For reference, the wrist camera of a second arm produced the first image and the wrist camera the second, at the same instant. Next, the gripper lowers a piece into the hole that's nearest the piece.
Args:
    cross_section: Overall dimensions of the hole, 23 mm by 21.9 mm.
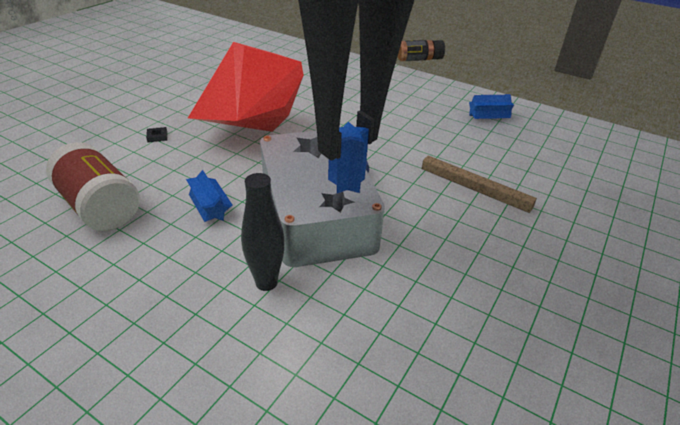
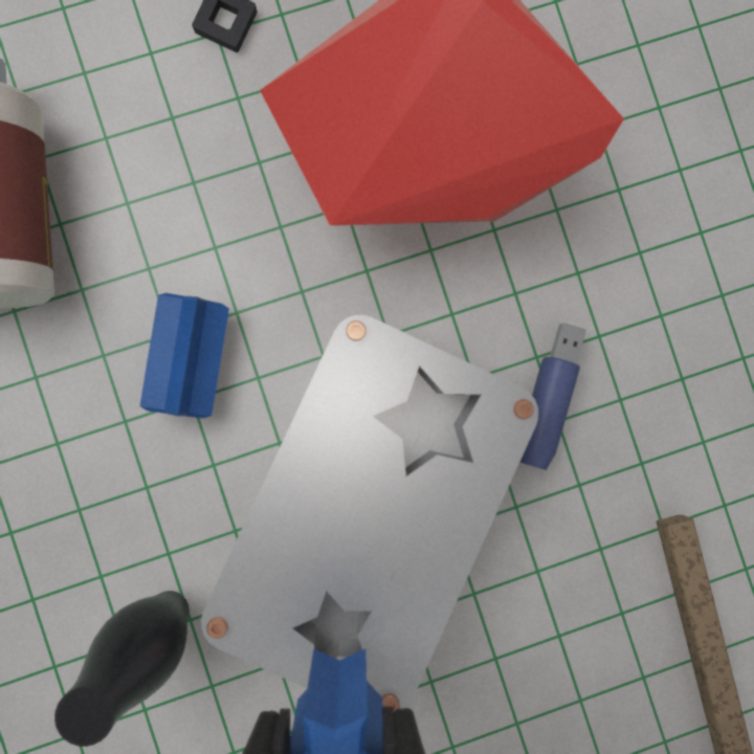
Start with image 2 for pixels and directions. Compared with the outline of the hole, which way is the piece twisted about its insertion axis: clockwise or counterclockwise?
It's twisted counterclockwise.
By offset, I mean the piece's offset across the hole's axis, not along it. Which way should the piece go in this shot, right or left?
It should go left.
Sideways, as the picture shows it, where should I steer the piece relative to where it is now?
Further left
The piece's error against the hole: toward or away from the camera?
Away
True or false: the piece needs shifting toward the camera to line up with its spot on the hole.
True
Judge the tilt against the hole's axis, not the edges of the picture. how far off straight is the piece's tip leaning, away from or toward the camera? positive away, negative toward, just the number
-2°
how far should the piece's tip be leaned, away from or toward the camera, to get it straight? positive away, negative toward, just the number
+2°
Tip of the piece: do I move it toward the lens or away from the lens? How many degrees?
Away from the lens, 2°
